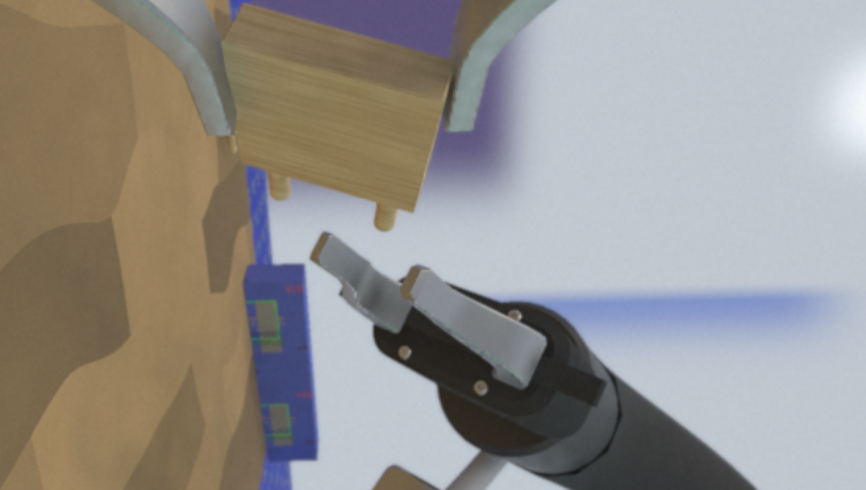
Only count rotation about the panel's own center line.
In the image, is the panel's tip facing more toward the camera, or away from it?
Away
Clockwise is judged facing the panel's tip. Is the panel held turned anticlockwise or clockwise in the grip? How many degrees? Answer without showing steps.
18° anticlockwise
